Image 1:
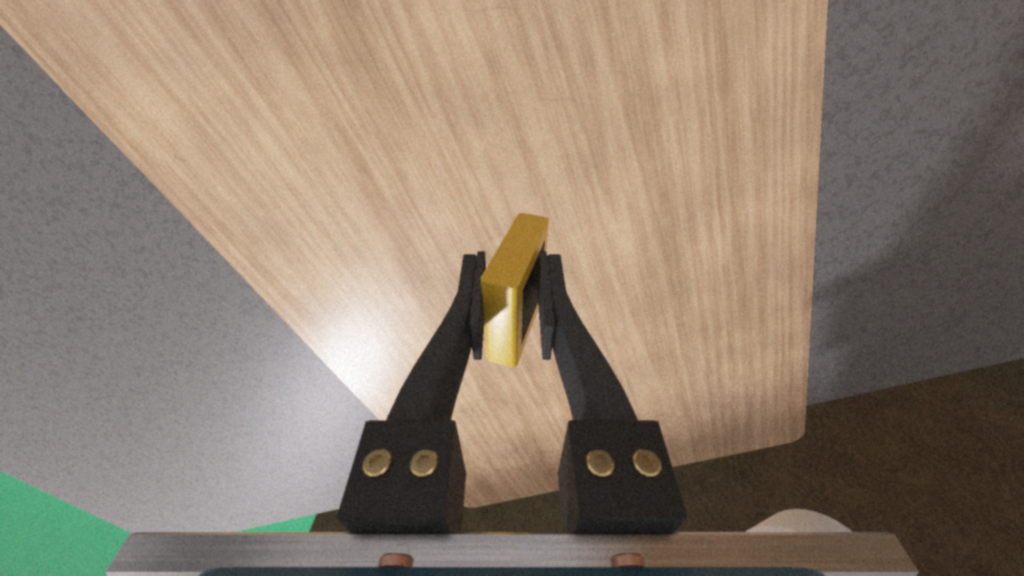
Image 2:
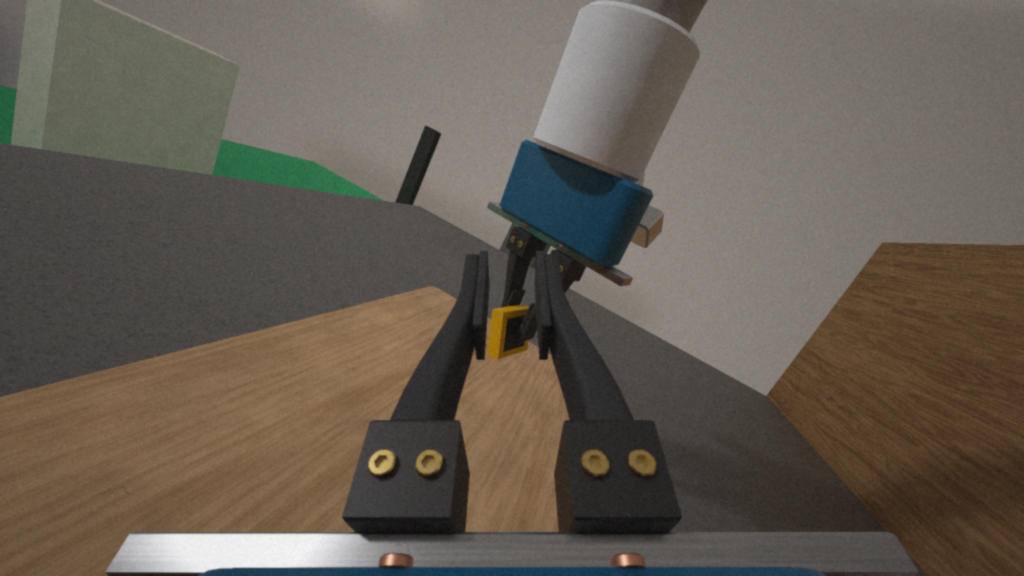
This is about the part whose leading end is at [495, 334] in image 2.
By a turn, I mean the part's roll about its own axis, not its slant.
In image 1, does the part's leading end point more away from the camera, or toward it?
Away

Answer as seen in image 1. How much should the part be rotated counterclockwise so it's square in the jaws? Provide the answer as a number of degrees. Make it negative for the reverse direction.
17.9

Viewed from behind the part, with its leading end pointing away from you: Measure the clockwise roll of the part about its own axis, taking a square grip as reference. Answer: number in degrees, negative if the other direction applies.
17.9

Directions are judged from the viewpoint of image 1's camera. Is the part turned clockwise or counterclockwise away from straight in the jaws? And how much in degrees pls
Clockwise, 17.9 degrees
